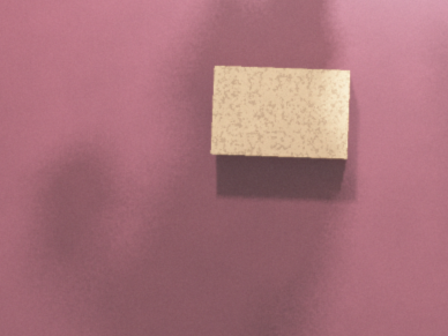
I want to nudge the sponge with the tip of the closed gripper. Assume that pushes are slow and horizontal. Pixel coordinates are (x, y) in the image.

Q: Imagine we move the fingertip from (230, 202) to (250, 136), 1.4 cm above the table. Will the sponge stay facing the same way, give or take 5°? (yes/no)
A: no
